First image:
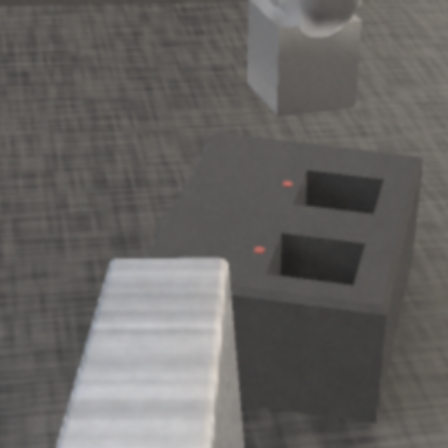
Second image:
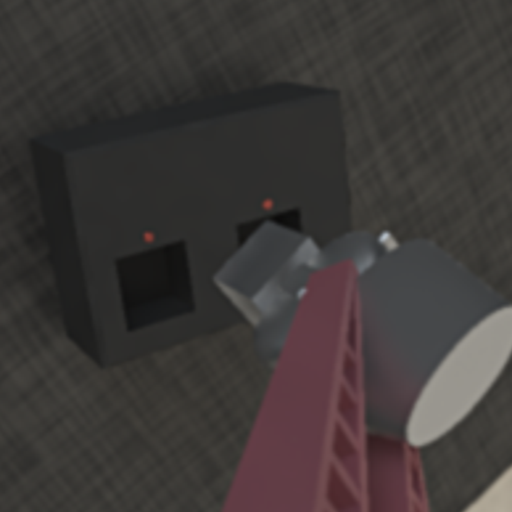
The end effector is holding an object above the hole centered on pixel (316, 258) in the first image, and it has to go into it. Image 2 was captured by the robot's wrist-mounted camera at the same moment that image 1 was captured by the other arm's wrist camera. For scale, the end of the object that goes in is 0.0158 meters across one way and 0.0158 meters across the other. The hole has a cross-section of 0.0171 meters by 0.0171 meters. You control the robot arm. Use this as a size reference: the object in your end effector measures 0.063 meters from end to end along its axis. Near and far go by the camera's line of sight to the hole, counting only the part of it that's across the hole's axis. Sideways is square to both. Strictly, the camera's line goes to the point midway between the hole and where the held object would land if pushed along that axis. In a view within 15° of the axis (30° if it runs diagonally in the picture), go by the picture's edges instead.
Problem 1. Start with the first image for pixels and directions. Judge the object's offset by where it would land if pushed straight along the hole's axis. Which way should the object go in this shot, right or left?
It should go right.
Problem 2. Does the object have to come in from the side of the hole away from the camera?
Yes
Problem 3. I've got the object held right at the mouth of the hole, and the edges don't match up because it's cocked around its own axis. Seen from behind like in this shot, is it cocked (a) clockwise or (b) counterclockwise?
b
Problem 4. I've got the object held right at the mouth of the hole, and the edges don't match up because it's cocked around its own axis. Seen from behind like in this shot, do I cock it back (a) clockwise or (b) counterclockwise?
a
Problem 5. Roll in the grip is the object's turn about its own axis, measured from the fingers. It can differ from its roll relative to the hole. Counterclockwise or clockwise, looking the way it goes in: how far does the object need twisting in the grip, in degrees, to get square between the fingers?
clockwise, 8 degrees
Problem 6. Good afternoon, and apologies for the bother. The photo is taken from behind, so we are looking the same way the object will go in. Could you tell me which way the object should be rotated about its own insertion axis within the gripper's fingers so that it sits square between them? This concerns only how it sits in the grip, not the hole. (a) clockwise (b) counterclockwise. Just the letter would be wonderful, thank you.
a
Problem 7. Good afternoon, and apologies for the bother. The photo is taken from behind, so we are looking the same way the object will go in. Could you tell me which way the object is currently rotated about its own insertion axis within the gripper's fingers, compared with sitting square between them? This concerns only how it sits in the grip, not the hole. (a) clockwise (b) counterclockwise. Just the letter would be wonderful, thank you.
b
